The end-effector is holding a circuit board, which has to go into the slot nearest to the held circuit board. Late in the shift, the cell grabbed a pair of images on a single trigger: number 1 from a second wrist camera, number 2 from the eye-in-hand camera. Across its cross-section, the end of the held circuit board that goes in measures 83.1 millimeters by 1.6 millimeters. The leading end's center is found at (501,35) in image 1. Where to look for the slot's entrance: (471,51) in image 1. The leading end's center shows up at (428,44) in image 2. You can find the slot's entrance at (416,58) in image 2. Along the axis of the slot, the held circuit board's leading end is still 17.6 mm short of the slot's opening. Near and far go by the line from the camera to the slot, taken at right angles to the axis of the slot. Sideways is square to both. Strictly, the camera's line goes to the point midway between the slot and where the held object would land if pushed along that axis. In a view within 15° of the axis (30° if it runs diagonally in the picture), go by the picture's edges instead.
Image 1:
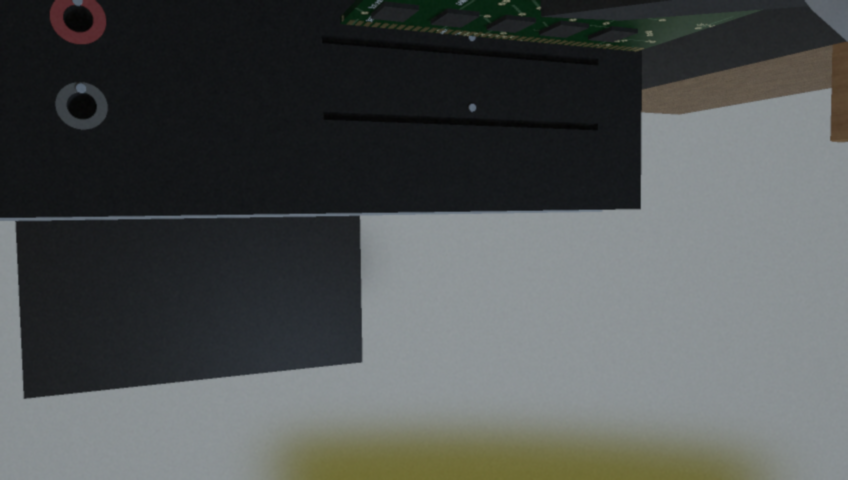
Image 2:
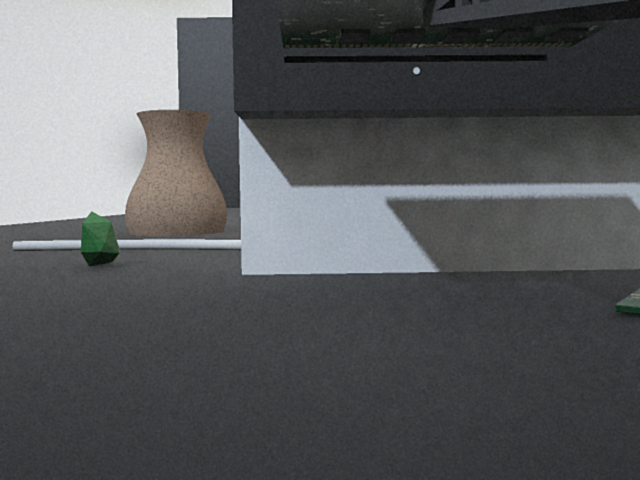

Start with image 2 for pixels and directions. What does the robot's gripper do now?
It's lined up and straight, so guide it straight in.
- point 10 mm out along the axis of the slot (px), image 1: (488,43)
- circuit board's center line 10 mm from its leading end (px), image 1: (521,25)
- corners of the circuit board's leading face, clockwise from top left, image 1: (347,17), (630,45), (630,51), (348,24)
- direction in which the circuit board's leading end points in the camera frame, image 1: [-0.37, -0.05, 0.93]
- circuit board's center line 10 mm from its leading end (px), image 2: (435,35)
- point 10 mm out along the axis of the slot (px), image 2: (422,51)
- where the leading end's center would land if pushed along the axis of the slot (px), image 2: (417,58)
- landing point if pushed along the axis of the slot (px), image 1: (470,51)

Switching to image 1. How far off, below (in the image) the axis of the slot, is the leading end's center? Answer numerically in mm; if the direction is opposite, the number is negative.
-0.1
